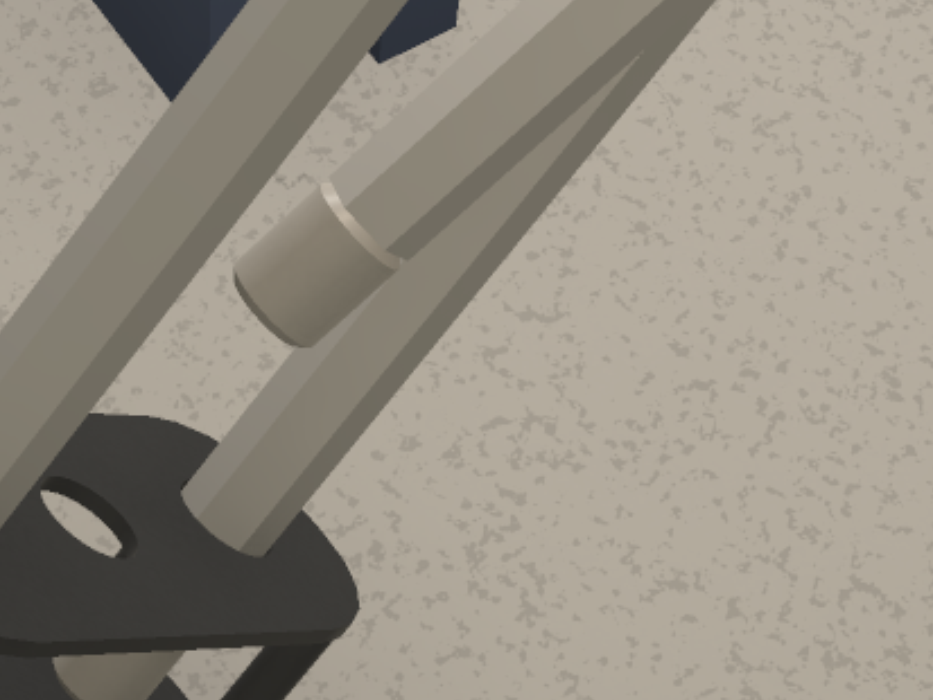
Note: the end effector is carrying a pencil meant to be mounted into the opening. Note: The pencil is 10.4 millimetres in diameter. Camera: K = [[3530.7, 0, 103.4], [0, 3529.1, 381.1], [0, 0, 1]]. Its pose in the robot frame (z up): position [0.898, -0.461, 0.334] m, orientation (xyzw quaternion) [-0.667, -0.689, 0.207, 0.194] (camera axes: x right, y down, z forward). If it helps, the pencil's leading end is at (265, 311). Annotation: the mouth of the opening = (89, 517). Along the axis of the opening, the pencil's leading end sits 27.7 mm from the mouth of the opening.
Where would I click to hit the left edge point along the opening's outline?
(42, 480)
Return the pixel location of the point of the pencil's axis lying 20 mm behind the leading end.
(428, 164)
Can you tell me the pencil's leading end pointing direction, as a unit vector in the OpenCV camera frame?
[-0.71, 0.65, 0.28]
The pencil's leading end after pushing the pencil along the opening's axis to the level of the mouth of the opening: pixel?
(93, 531)
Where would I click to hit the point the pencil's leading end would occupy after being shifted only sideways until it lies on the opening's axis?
(260, 298)
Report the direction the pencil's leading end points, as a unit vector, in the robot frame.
[0.42, -0.70, -0.58]
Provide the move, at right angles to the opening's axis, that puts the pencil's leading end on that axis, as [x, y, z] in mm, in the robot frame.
[-2.0, -0.5, -0.9]
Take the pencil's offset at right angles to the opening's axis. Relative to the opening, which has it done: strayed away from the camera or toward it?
toward
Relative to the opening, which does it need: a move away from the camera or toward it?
away
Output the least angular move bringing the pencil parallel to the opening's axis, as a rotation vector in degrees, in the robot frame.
[10, 3, 4]
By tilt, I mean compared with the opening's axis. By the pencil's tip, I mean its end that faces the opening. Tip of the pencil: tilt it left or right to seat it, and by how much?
Right by 10°
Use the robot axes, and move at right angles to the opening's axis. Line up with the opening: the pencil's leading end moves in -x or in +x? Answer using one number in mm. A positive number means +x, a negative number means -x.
-2
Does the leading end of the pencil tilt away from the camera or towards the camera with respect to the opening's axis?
towards
